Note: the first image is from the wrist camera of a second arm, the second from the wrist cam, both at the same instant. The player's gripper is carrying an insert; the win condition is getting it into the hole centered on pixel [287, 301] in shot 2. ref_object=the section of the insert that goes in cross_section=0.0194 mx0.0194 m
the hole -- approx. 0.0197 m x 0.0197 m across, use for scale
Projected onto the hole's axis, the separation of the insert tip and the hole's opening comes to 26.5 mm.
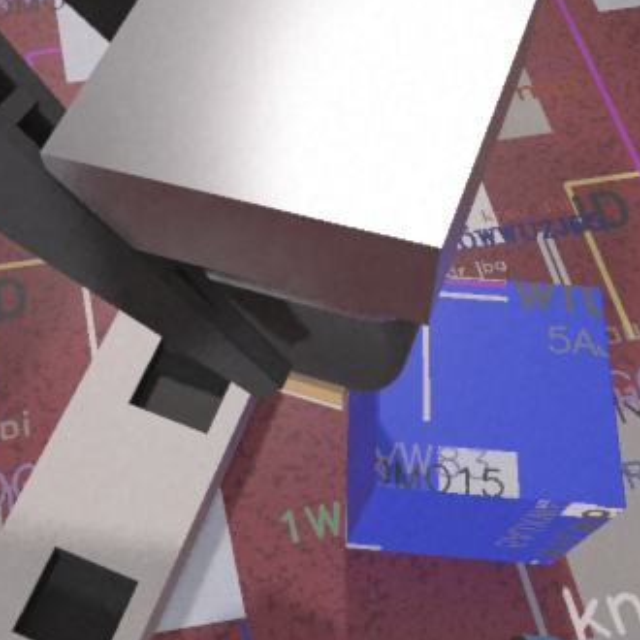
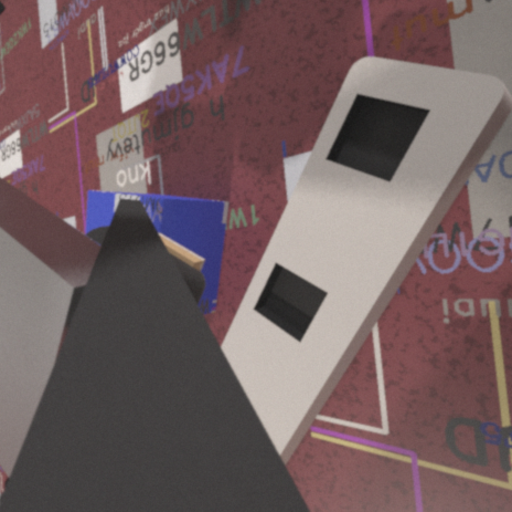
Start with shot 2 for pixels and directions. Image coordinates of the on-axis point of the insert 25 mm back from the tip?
(131, 282)
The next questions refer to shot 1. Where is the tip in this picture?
(311, 366)
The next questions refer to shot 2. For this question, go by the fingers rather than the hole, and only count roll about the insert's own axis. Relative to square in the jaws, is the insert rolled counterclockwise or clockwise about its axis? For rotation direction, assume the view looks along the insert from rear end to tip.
Clockwise
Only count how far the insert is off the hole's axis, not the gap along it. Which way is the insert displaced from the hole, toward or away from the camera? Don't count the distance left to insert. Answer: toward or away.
away
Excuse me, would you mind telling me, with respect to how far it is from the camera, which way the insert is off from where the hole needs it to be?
Too far from the camera
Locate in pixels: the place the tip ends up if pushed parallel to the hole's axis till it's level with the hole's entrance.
(225, 264)
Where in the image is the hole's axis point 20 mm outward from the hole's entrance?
(255, 310)
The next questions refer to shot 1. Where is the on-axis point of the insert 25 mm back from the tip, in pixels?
(308, 291)
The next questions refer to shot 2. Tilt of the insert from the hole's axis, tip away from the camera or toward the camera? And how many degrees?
6° away
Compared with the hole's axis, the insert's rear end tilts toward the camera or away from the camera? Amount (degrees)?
6° toward
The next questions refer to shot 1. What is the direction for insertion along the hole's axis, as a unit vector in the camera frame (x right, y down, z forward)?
[0.01, 0.41, 0.91]
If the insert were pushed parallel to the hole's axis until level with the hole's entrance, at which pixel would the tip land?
(298, 422)
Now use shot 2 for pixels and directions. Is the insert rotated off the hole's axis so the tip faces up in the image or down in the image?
Up
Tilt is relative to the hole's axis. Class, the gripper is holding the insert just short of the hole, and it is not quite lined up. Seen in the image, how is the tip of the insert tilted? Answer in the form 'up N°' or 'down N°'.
up 6°
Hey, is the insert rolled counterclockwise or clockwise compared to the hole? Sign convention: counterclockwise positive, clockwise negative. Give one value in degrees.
0
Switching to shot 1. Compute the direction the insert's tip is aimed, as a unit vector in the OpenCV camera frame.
[0.14, 0.46, 0.88]
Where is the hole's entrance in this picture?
(184, 383)
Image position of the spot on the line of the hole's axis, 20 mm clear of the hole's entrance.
(182, 339)
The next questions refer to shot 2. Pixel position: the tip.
(179, 269)
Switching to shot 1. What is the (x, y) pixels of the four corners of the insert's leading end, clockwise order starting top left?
(289, 328), (358, 347), (334, 407), (263, 386)
